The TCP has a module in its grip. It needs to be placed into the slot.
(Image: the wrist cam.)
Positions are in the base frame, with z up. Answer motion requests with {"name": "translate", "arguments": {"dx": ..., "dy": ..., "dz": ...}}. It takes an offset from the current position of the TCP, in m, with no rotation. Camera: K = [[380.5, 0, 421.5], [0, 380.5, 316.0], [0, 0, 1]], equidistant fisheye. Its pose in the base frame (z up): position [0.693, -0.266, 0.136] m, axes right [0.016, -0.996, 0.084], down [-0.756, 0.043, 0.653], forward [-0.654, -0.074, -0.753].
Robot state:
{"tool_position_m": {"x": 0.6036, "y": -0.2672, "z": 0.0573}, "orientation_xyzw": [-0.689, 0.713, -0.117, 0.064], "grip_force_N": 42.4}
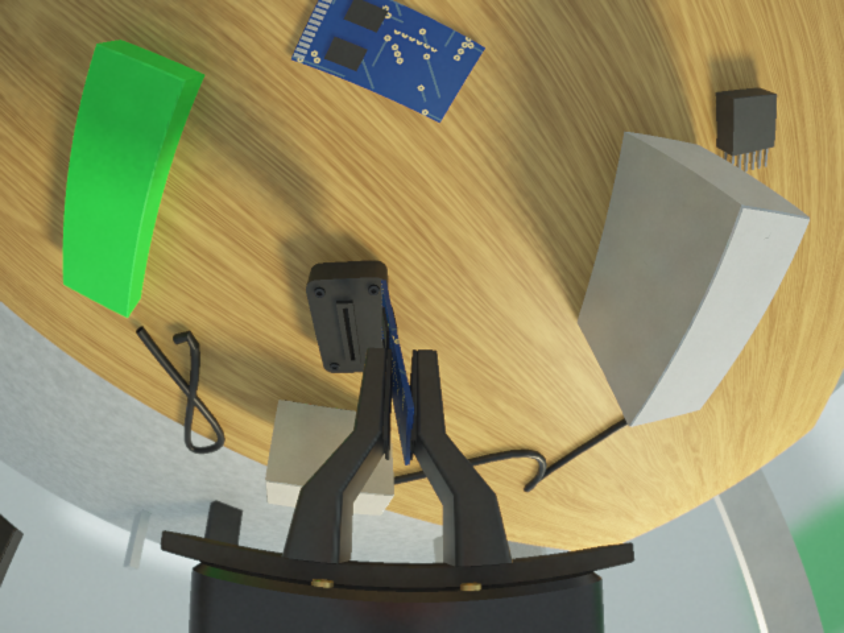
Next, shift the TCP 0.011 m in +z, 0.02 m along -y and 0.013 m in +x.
{"name": "translate", "arguments": {"dx": 0.0130, "dy": -0.0200, "dz": 0.0110}}
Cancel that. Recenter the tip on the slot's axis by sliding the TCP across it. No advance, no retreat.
{"name": "translate", "arguments": {"dx": -0.0199, "dy": 0.0154, "dz": 0.0000}}
